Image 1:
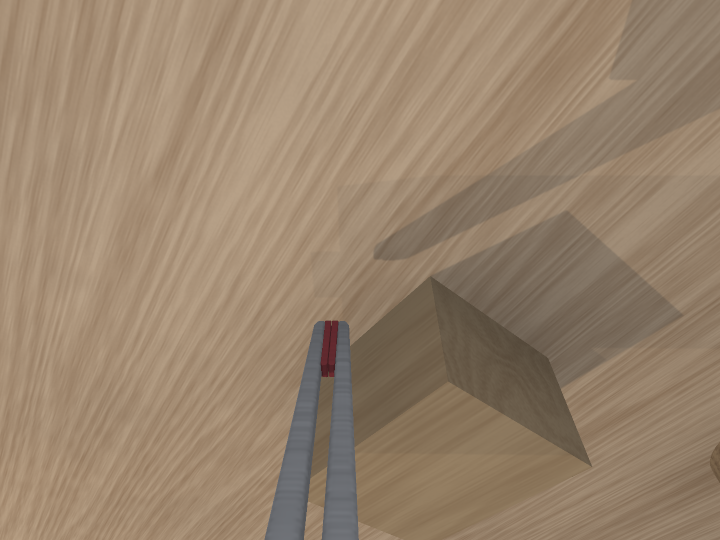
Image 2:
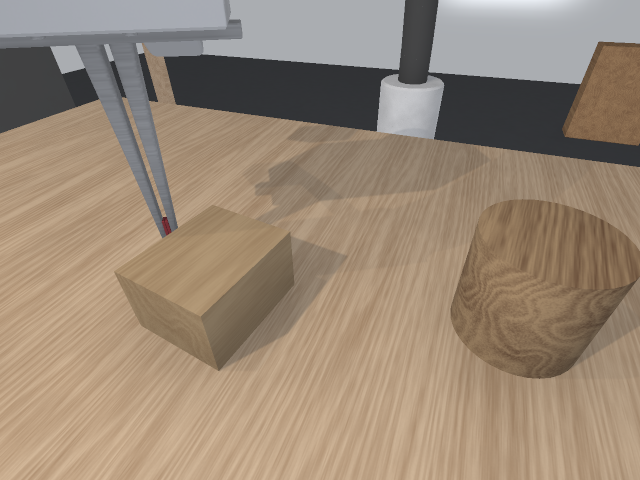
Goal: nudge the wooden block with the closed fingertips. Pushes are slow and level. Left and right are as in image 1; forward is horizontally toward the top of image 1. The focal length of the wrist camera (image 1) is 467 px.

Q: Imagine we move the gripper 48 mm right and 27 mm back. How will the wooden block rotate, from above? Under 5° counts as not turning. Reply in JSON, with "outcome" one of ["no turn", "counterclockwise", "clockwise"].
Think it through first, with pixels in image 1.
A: The push goes from (332, 326) to (490, 393).
In image 1, it goes mostly right.
The center of mass is at (427, 421).
The push's line passes above the center of mass.
Pushing right, above the center of mass, turns it clockwise.
Answer: {"outcome": "clockwise"}
